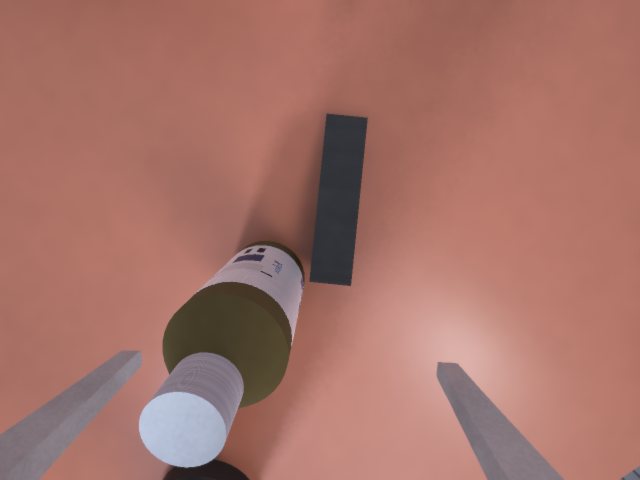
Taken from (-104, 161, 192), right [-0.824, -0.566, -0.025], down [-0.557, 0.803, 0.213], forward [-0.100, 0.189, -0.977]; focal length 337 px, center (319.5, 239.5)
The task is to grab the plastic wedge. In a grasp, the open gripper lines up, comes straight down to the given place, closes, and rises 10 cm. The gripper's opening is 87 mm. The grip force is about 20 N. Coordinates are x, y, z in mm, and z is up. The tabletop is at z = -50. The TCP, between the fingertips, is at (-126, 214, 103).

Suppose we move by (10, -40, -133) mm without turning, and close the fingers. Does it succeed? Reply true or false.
false

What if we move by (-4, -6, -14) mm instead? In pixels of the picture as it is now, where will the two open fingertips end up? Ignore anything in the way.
(183, 326) and (444, 335)

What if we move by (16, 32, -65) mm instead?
(153, 316) and (328, 322)

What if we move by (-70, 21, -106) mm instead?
(312, 347) and (450, 352)
